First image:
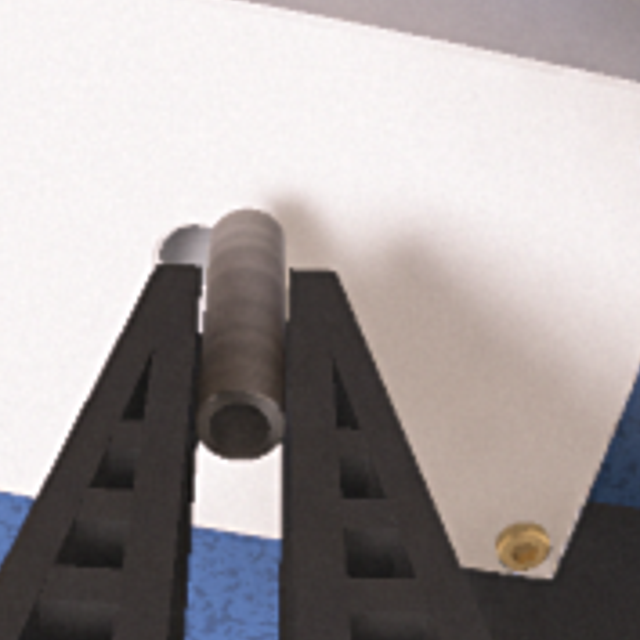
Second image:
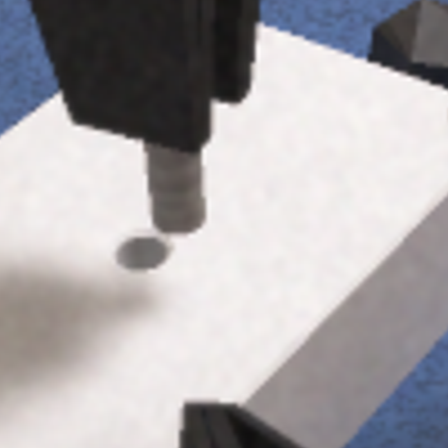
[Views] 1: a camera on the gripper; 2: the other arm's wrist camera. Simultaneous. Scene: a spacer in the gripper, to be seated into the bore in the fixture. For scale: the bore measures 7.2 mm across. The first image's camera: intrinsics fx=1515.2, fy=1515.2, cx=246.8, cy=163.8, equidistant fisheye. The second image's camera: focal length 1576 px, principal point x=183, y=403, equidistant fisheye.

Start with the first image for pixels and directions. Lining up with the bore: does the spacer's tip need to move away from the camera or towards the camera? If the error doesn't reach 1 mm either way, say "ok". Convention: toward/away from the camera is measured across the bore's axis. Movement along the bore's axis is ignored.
away

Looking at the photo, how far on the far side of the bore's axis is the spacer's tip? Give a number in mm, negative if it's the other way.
-9.5

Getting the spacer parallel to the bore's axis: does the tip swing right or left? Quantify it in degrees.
0 degrees
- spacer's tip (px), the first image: x=247, y=241
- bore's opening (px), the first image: x=195, y=260
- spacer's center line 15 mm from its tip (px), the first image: x=243, y=335
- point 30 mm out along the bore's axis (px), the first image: x=177, y=446
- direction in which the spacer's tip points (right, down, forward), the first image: [0.02, -0.46, 0.89]
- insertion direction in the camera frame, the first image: [0.02, -0.45, 0.89]
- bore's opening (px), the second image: x=141, y=249
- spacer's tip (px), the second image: x=179, y=218
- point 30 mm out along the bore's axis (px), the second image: x=119, y=59
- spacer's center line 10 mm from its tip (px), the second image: x=173, y=152
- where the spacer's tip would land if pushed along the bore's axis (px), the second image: x=185, y=291
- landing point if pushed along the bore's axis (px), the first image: x=249, y=178
